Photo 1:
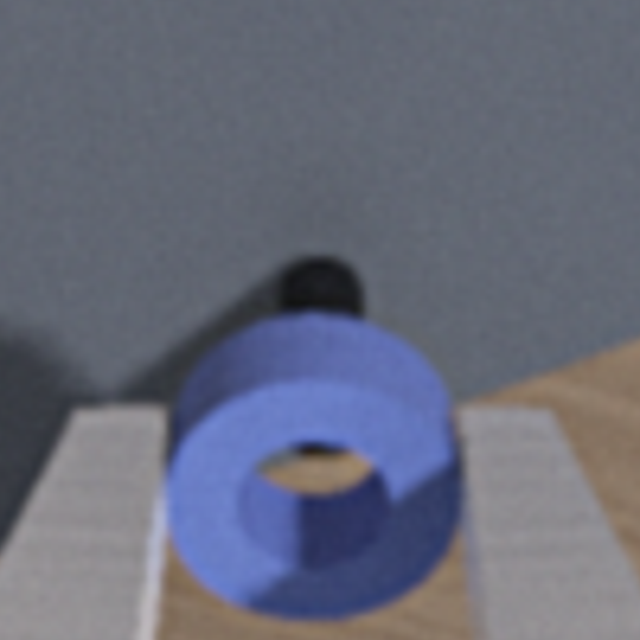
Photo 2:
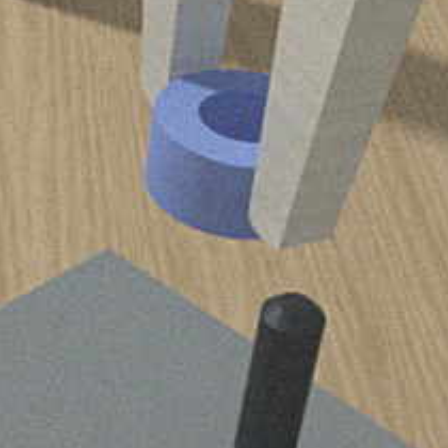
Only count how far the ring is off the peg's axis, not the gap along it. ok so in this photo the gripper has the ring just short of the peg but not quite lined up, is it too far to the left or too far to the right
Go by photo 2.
too far to the left

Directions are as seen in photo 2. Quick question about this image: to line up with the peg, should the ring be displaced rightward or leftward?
It should be displaced rightward.

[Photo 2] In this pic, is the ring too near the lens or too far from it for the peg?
Too near
